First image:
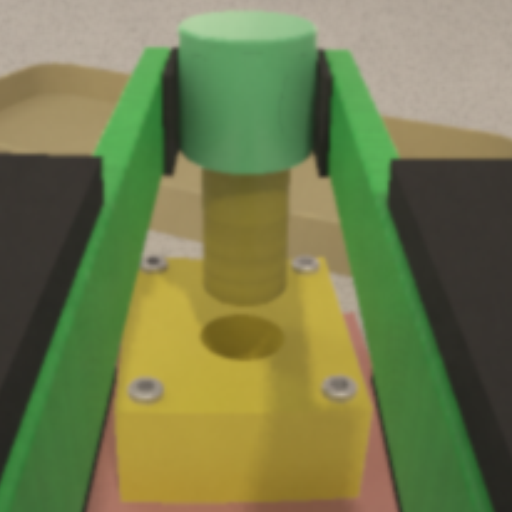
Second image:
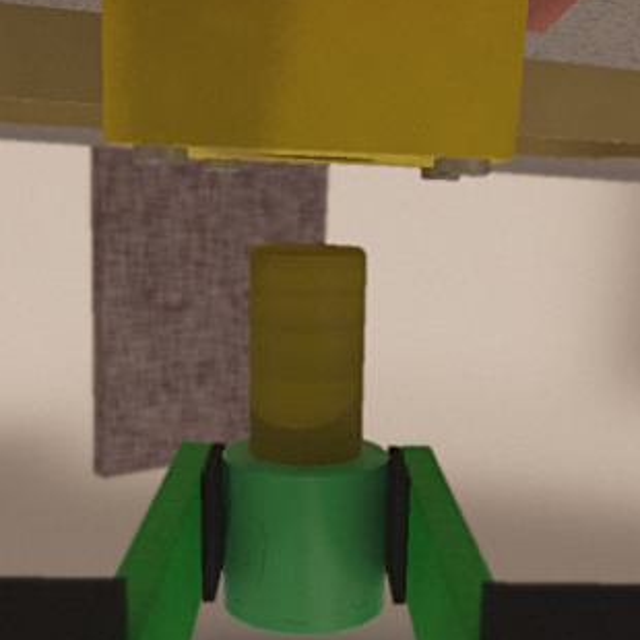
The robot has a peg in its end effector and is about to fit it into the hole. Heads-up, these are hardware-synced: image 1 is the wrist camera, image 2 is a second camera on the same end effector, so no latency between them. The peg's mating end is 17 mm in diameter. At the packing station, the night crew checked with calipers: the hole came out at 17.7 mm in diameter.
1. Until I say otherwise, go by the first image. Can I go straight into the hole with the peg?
Yes. It's lined up and straight, so slide it straight in.
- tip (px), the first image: [244, 287]
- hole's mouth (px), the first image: [242, 336]
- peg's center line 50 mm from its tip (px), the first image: [247, 48]
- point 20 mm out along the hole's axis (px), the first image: [246, 254]
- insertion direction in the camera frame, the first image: [-0.04, 0.97, 0.25]
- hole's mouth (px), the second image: [312, 157]
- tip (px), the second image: [308, 246]
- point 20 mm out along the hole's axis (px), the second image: [306, 301]
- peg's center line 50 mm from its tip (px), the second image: [304, 575]
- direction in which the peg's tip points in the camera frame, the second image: [0.01, -0.97, -0.25]
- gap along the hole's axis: 1.21 cm
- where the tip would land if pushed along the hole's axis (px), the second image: [311, 157]
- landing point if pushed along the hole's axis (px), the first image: [242, 336]
